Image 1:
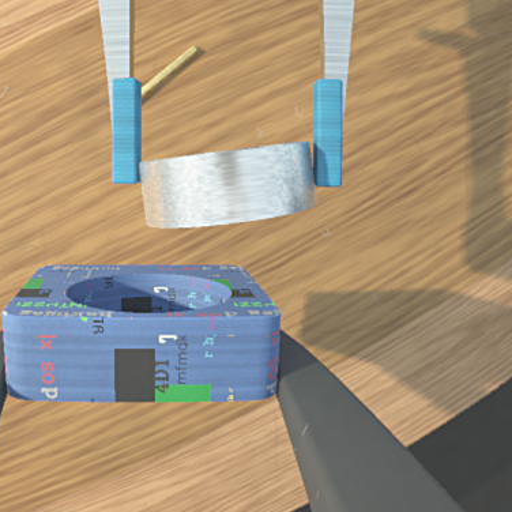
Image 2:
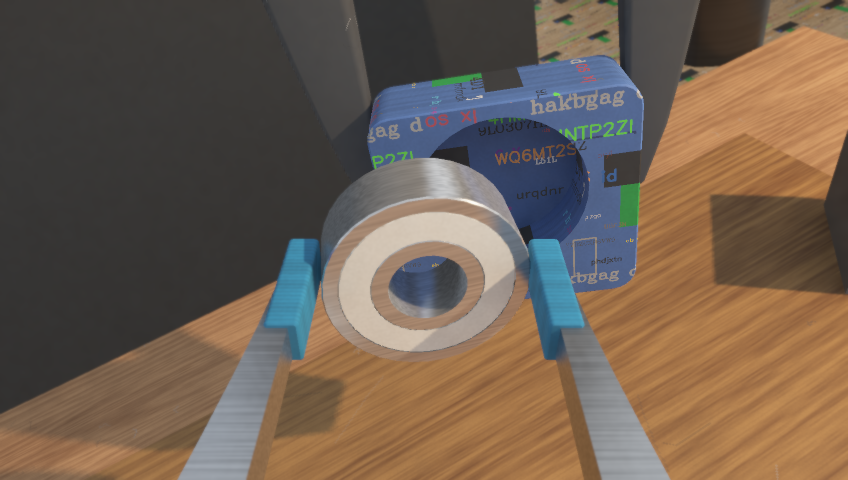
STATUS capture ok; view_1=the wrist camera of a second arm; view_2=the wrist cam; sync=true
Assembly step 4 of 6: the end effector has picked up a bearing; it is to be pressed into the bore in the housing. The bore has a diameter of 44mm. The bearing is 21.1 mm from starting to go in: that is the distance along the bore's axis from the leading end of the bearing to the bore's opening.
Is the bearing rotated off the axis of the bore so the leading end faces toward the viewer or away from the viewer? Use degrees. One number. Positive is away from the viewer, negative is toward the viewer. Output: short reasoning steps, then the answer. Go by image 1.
If it were straight, the bearing would be seen about 84° from end-on
It's seen about 84° from end-on
Its tail end leans 84 - 84 = 0°
Final answer: 0
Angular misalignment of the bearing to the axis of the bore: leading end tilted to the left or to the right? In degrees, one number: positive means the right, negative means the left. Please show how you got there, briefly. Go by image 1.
Leading end at (231, 213)
10 mm back along its center line: (226, 174)
If it were straight, that would be at (232, 174)
The difference has a component of 5.4 px to the left
At about 3.91 px/mm, that's 5.4 / 3.91 = 1.4 mm
Its tail end leans asin(1.4 / 10) = 8° that way, so its leading end points to the right
Final answer: +8
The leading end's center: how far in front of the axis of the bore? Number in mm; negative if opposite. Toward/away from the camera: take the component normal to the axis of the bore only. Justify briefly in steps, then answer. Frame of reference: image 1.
Image 1: leading end at (231, 213), bore at (148, 290)
Image 2: leading end at (418, 243), bore at (502, 197)
Let g be the gap along the axis, d the offset away from image 1's camera, and s the offset to the right in image 1
s ≈ 21.4 mm
In image 1 it looks 19.7 mm out along the axis: 0.97 g + 0.23 d - 0.02 s = 19.7
In image 2 it looks 6.4 mm out along the axis: 0.53 g + 0.84 d - 0.14 s = 6.4
Solving: g = 21.3 mm, d = -2.2 mm
Final answer: +2.2
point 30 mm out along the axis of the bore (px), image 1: (148, 177)
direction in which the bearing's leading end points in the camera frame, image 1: [0.14, 0.99, 0.10]
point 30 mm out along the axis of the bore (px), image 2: (517, 268)
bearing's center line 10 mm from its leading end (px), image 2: (424, 270)
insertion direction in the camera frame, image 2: [0.00, -0.57, 0.82]
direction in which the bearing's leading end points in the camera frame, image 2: [-0.14, -0.57, 0.81]
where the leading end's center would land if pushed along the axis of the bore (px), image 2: (418, 196)
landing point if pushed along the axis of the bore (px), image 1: (229, 293)
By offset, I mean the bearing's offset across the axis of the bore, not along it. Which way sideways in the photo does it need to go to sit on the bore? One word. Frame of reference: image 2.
right
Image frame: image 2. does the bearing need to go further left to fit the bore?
no
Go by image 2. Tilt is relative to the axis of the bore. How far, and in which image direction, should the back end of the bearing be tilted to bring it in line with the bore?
8° to the left
